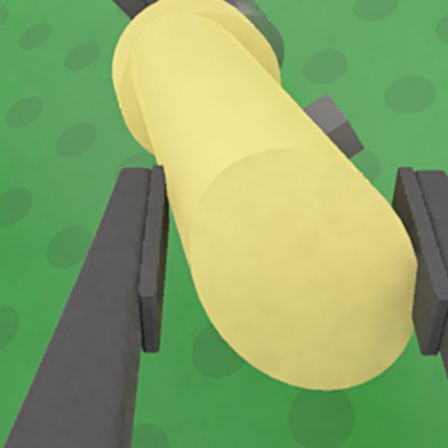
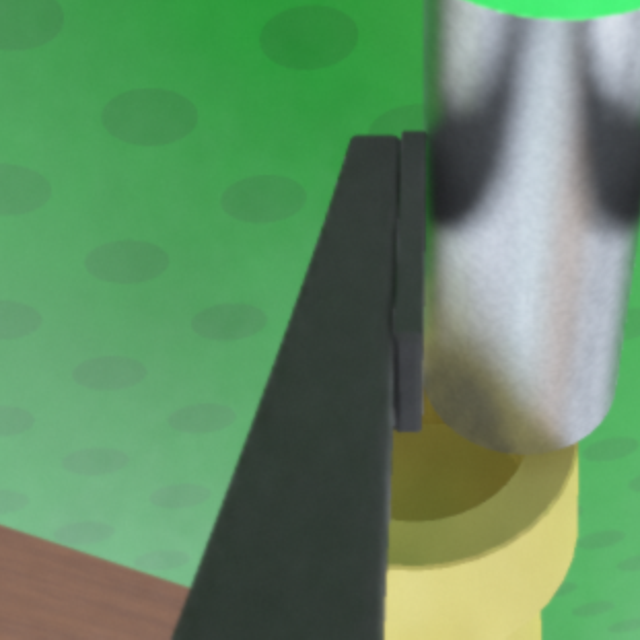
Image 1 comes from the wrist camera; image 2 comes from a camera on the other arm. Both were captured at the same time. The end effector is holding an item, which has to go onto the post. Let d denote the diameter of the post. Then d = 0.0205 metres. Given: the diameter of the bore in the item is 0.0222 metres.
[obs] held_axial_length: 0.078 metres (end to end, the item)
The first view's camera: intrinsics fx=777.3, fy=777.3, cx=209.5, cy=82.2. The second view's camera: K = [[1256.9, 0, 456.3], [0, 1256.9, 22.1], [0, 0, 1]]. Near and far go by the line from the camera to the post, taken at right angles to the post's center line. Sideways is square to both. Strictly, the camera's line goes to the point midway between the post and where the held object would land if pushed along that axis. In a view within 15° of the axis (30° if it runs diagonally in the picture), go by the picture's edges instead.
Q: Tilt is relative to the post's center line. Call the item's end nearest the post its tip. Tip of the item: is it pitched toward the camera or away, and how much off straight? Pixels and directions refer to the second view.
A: Away, 5°
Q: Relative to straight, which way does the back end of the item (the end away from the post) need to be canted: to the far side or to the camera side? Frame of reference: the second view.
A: Far side
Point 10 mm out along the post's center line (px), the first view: (251, 77)
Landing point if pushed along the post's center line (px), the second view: (421, 416)
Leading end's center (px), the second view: (421, 429)
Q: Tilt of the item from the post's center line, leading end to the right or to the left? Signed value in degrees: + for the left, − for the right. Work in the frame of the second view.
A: 4
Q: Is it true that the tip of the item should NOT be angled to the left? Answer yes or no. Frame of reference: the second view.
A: yes
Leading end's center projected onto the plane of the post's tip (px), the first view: (186, 63)
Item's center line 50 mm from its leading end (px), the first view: (250, 174)
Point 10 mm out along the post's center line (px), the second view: (515, 428)
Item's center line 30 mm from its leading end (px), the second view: (435, 608)
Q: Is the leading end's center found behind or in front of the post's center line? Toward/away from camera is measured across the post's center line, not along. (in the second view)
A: In front
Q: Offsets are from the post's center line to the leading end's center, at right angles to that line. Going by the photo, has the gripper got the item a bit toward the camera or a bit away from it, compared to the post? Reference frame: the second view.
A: A bit toward the camera, 6 mm.
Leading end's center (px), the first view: (188, 67)
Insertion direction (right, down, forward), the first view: [-0.22, -0.45, 0.87]
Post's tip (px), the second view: (519, 370)
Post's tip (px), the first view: (239, 57)
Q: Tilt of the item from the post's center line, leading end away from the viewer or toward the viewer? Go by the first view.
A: Away
